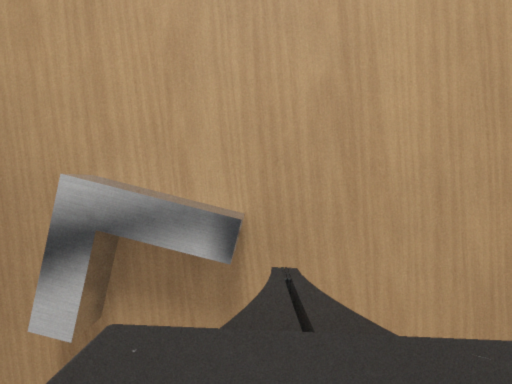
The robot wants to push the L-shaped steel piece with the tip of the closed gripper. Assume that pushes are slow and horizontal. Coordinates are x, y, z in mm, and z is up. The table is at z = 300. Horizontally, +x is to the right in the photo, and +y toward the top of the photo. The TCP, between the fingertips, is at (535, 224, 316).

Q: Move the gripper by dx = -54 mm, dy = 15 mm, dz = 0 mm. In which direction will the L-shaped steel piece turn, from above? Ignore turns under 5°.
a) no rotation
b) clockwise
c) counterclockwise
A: a
